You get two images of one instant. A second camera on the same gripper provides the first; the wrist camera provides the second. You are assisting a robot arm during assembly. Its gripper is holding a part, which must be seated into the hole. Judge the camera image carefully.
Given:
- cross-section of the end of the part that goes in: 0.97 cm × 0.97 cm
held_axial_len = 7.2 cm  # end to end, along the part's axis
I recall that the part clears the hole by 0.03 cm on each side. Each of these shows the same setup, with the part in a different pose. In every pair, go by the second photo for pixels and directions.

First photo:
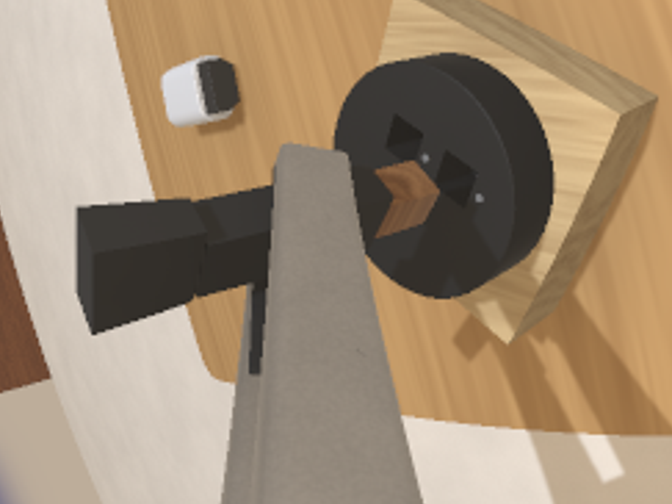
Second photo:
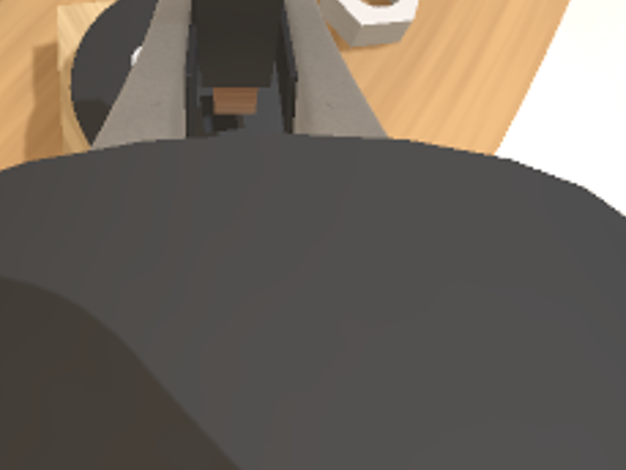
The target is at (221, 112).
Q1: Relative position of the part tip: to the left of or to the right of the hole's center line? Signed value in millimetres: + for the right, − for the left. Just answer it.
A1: +3

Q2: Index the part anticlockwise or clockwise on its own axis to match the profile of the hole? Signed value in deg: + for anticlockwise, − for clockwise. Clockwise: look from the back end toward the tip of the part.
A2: +9

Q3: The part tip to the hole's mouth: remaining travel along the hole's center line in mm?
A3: 15 mm

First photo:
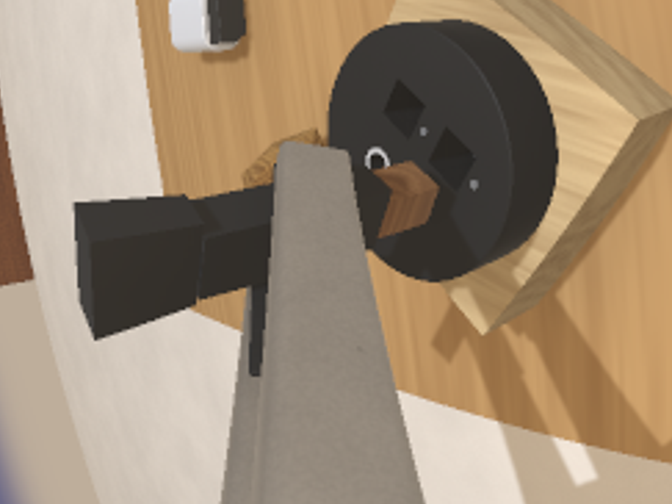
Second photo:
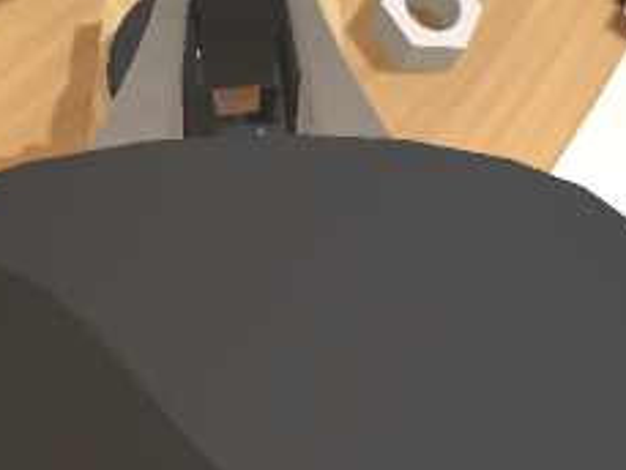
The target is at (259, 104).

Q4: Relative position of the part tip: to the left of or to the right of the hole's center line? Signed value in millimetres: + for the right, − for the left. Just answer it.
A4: -6

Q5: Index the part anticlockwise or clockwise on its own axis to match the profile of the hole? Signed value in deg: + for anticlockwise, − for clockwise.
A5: -8

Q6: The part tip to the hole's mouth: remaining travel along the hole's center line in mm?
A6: 7 mm
